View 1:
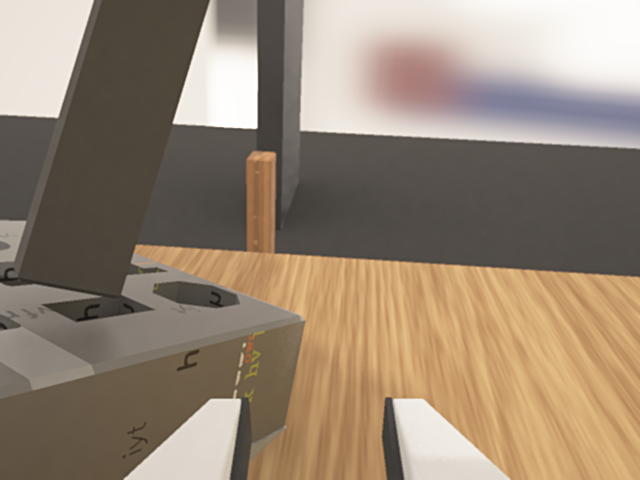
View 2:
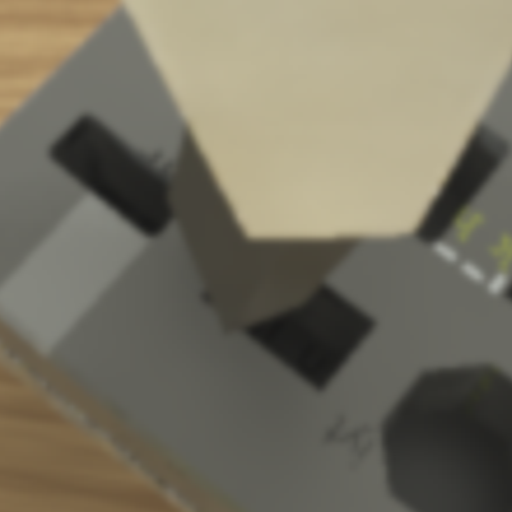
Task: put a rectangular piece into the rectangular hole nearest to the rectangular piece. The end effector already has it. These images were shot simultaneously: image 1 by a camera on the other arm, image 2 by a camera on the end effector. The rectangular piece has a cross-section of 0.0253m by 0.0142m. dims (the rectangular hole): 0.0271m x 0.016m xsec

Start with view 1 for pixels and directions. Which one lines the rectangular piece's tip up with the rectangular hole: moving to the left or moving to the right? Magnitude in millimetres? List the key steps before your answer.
Leading end at [65, 285], rectangular hole at [100, 307]
Gap along the axis ≈ 7.5 mm
Pushed straight in, it lands at [61, 312]
Its miss has a component of 37.8 px to the left
Scale that way ≈ 3.89 px/mm
Offset = 37.8 / 3.89 = 9.7 mm
=> 9.7 mm right

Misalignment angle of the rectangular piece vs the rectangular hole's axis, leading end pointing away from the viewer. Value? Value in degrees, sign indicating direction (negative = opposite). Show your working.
If it were straight, the rectangular piece would be seen about 74° from end-on
It's seen about 79° from end-on
Its tail end leans 79 - 74 = 5° away from the viewer, so its leading end points toward the viewer
=> -5

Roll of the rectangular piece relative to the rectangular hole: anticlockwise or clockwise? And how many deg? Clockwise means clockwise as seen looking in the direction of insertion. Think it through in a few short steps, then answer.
Across its leading end, its midline runs from [18, 276] to [108, 293]
Matched to the rectangular hole, that would run from [26, 282] to [100, 288]
So it's rolled about 27° clockwise
=> 27 degrees clockwise

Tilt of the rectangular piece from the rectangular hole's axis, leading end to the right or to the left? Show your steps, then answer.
Leading end at [65, 285]
50 mm back along its center line: [120, 105]
If it were straight, that would be at [93, 96]
The difference has a component of 28.3 px to the right
At about 4.14 px/mm, that's 28.3 / 4.14 = 6.8 mm
Its tail end leans asin(6.8 / 50) = 8° that way, so its leading end points to the left
=> Left

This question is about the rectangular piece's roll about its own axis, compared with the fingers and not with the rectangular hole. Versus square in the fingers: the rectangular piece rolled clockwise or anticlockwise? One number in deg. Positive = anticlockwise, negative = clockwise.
24

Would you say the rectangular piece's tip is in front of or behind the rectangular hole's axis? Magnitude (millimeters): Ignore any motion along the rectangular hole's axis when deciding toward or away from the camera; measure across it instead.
7.5 mm in front

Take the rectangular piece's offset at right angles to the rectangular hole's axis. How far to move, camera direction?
7.5 mm away from the camera.
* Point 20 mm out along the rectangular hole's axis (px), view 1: [111, 239]
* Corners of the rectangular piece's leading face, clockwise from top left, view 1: [16, 271], [104, 288], [113, 298], [21, 281]
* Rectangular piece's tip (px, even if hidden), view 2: [233, 252]
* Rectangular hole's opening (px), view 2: [288, 309]
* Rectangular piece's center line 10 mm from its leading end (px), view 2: [240, 239]
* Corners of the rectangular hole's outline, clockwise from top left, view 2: [257, 229], [378, 323], [320, 392], [198, 295]
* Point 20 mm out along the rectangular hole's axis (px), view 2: [292, 274]
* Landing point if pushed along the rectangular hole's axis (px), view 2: [233, 266]
